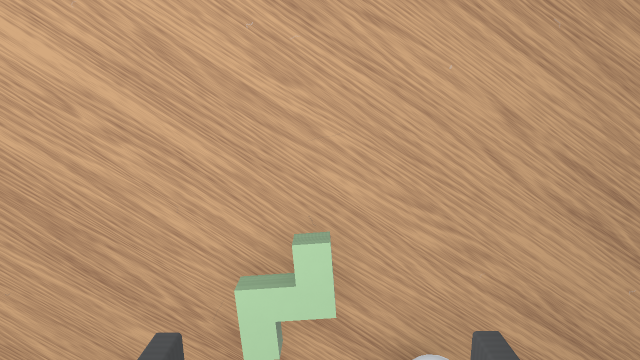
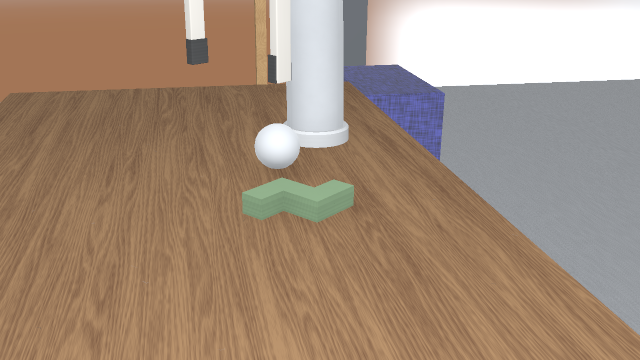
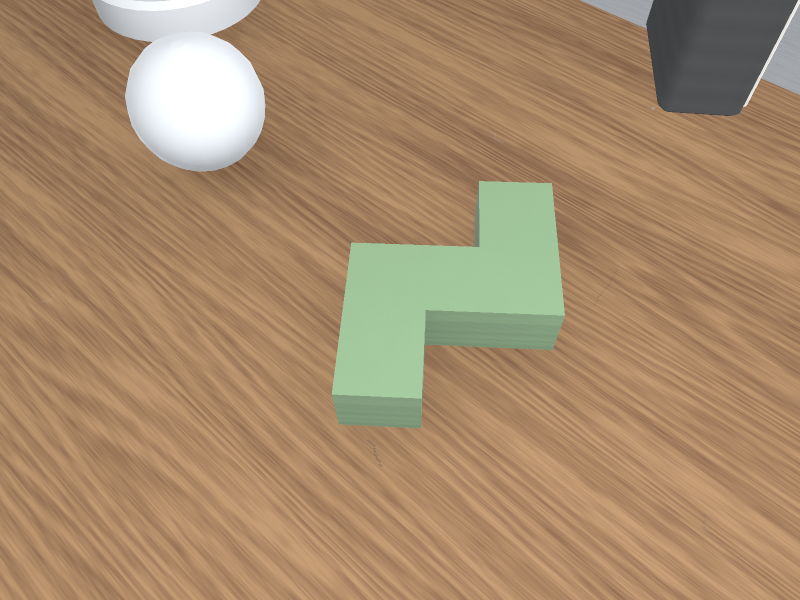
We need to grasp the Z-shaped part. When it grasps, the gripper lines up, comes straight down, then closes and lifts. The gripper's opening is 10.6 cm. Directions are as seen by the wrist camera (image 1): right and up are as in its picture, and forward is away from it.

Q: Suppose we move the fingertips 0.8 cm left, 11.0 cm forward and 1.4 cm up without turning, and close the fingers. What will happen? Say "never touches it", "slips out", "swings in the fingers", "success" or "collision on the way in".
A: never touches it

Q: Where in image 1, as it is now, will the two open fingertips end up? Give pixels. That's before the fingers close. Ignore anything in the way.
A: [231, 257] and [391, 255]

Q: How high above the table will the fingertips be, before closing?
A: 3.3 cm

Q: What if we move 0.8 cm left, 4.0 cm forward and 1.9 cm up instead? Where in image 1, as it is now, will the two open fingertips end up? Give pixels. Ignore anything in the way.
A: [198, 276] and [420, 274]

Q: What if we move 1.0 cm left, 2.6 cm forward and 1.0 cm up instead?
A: [183, 306] and [424, 304]

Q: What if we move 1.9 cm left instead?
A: [133, 354] and [419, 352]

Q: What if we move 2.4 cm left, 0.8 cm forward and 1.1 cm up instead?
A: [129, 318] and [399, 317]

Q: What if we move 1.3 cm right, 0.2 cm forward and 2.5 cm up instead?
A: [219, 286] and [502, 284]
